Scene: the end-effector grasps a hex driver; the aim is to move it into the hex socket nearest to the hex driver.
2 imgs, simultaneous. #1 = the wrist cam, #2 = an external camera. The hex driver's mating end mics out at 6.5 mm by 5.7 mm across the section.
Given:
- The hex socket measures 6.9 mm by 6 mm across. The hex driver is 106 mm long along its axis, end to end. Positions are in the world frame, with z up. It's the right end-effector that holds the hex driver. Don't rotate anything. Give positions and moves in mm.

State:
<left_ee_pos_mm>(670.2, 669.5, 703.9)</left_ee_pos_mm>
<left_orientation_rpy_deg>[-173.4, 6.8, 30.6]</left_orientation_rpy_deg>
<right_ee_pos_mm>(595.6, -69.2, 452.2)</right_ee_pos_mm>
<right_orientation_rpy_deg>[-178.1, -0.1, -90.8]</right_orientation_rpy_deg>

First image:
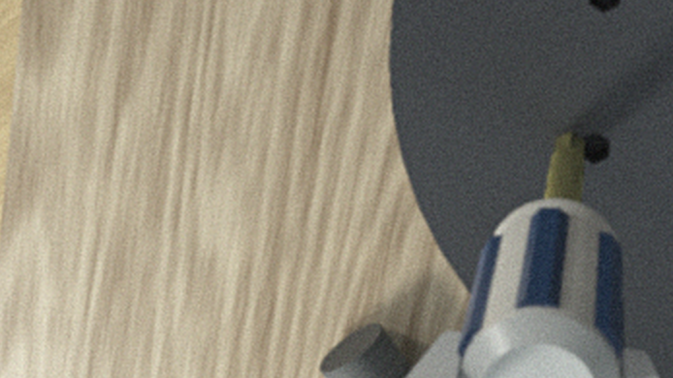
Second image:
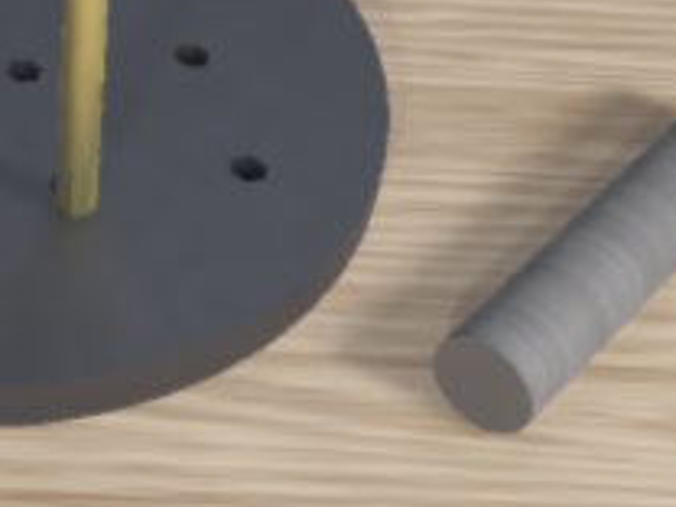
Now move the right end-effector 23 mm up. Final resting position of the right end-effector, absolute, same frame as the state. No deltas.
(595.6, -69.2, 475.2)
